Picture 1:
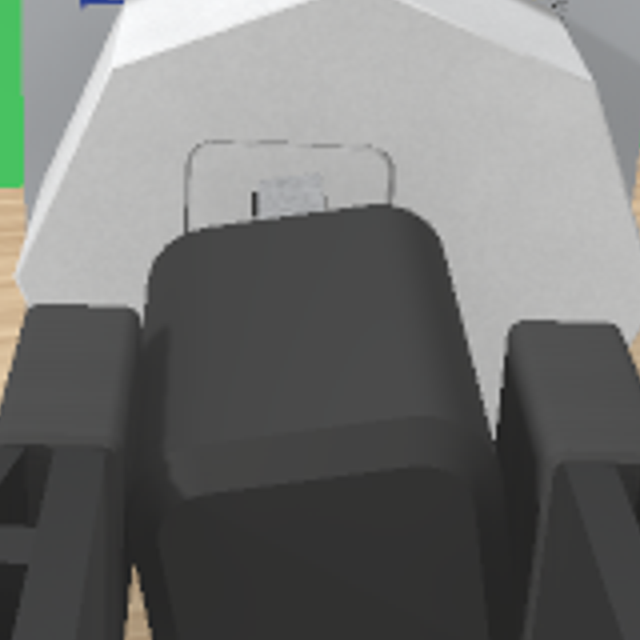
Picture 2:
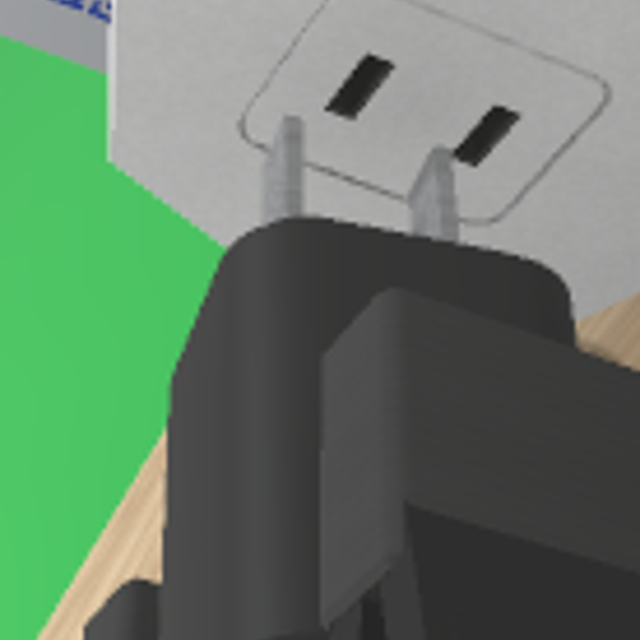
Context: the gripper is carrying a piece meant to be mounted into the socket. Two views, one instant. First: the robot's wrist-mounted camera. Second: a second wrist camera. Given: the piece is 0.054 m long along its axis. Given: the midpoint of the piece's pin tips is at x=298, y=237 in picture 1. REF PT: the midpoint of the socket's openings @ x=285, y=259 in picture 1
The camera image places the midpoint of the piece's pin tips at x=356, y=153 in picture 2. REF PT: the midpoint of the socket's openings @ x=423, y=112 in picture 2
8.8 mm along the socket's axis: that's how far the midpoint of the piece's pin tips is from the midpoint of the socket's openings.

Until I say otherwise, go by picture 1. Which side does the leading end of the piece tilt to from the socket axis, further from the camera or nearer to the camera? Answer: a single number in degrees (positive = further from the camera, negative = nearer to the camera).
-1

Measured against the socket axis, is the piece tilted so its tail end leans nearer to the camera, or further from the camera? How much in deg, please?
1° further

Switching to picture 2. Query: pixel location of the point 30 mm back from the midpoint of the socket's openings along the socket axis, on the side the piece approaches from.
x=435, y=393

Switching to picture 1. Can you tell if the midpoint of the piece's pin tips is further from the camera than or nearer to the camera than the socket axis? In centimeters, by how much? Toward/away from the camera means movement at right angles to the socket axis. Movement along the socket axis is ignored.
0.71 cm nearer

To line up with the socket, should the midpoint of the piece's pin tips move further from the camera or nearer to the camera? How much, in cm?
0.71 cm further

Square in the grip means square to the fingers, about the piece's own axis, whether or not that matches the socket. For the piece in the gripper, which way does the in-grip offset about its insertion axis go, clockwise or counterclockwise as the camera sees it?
counterclockwise

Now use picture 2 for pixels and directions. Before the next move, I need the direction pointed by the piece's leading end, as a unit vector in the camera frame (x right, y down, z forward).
[-0.05, -0.73, 0.68]

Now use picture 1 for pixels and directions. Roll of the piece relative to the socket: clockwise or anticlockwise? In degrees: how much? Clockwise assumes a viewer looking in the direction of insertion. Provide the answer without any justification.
11° anticlockwise

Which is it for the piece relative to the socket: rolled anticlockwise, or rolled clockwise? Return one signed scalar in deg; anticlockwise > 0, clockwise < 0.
11

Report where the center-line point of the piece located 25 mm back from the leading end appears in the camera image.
x=309, y=374

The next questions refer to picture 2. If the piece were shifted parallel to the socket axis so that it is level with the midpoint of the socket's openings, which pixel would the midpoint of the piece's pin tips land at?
x=355, y=78

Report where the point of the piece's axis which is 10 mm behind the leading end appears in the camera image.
x=361, y=246

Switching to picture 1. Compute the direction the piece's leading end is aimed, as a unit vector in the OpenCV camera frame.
[-0.03, -0.41, 0.91]

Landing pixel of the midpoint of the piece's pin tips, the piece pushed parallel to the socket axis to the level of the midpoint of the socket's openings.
x=296, y=200

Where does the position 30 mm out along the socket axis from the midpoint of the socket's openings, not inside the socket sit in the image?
x=291, y=414

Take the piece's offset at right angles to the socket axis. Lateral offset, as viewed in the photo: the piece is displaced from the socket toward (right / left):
Right

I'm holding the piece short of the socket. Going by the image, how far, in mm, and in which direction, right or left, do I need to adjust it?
1.4 mm, left

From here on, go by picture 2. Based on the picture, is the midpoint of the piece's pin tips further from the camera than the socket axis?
No

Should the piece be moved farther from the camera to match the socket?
Yes

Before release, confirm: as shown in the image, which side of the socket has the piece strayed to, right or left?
Left

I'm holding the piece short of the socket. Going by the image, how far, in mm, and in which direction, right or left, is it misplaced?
5.8 mm, left
